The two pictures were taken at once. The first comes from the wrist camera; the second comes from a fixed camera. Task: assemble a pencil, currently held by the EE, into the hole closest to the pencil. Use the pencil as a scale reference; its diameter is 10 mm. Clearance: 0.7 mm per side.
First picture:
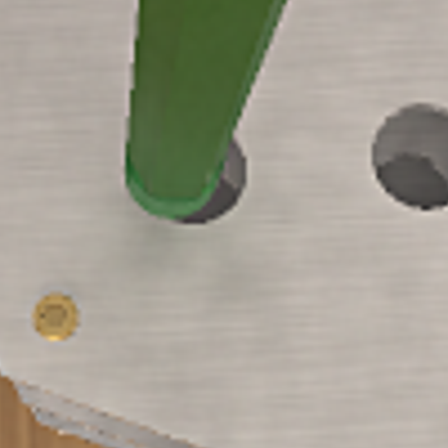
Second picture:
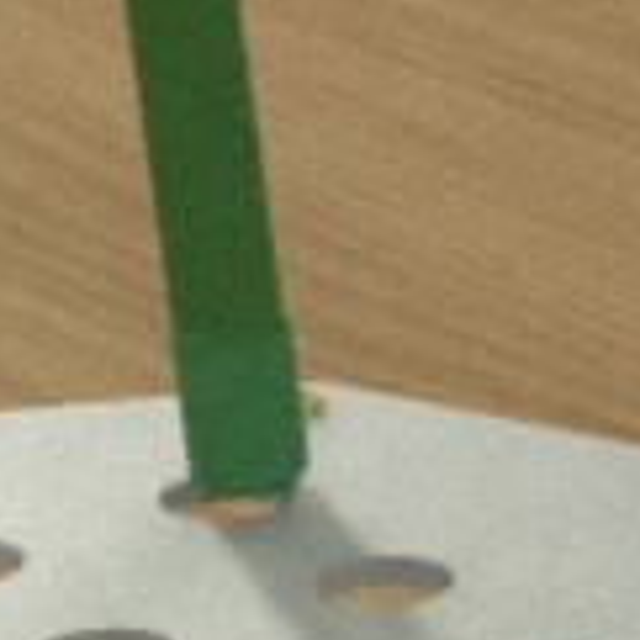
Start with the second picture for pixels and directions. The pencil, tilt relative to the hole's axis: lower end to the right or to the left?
Right
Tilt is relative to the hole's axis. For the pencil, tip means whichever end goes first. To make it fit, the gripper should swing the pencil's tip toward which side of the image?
Left
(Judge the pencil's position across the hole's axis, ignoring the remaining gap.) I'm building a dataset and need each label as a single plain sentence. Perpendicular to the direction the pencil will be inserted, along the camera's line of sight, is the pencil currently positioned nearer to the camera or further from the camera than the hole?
It is positioned further from the camera.
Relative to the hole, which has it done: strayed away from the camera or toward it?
away
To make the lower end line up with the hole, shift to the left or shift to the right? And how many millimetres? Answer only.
2.0 mm left
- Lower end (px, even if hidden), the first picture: [171, 171]
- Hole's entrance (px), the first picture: [193, 170]
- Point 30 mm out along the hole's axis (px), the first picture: [187, 99]
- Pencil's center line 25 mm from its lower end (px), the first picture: [180, 135]
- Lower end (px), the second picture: [251, 482]
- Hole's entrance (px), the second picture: [227, 495]
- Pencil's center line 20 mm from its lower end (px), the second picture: [218, 253]
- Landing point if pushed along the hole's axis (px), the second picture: [252, 489]
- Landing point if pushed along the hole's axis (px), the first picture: [171, 172]
